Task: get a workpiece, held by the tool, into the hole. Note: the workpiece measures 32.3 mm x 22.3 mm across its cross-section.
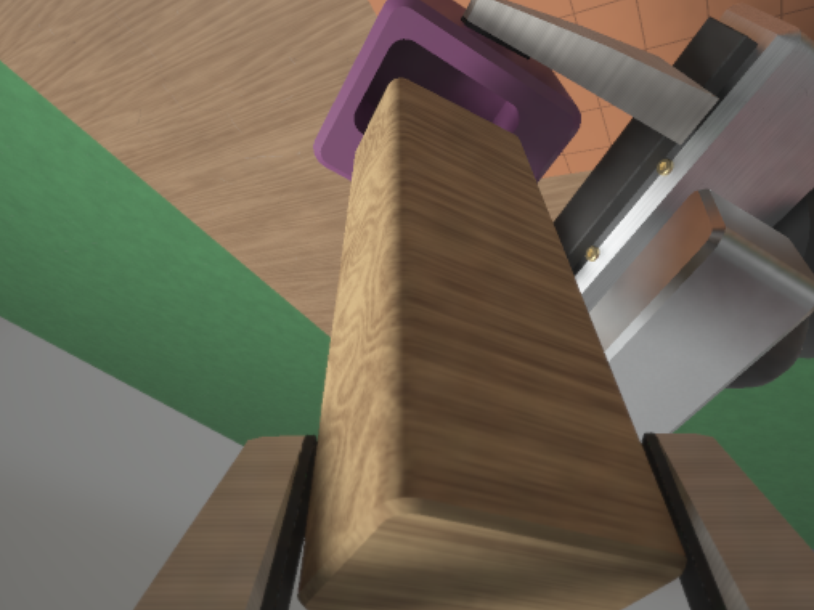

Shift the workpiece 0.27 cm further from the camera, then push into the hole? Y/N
No. That move goes the wrong way. Tilt the workpiece's back end 3.8 degrees to the left and 5.3 degrees nearer to the camera, pivoting on its tip. Turn it 3.0 degrees clockwise, as seen from its back end. Move the workpiece 0.27 cm nearer to the camera. Then push it straight in.
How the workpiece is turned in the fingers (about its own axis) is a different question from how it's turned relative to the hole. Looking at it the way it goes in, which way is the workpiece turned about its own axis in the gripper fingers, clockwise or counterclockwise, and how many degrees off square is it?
29.4° clockwise
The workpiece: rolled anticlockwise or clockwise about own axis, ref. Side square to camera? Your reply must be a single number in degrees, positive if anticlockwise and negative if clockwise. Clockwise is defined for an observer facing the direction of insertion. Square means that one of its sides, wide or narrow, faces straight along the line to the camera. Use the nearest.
-35.3
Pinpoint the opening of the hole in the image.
[436, 119]
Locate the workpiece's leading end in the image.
[437, 149]
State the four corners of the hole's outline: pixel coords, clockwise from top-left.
[398, 30], [526, 113], [469, 194], [347, 125]
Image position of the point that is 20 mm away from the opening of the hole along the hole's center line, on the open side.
[435, 150]
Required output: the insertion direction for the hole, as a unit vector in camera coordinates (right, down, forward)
[0.00, -0.55, 0.84]
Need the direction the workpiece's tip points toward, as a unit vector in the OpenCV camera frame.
[-0.06, -0.62, 0.78]
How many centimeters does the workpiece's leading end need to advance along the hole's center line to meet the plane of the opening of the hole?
1.20 cm
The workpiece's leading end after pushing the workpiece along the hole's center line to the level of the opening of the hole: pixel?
[438, 130]
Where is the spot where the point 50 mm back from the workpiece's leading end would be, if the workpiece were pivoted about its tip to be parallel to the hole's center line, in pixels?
[436, 275]
